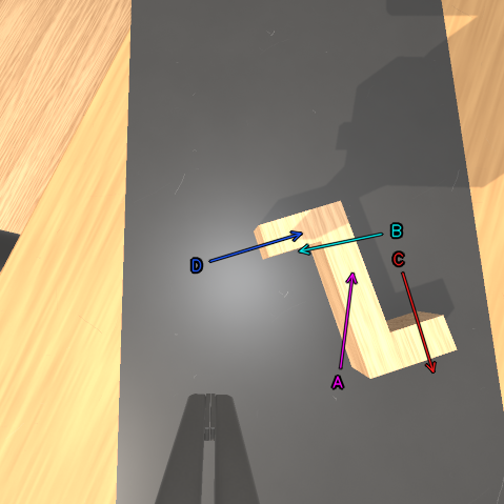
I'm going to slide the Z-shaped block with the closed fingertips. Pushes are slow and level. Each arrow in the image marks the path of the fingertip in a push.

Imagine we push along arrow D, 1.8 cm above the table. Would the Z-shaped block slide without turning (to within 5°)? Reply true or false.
false

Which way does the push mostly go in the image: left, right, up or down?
right

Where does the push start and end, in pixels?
From (210, 261) to (300, 233)
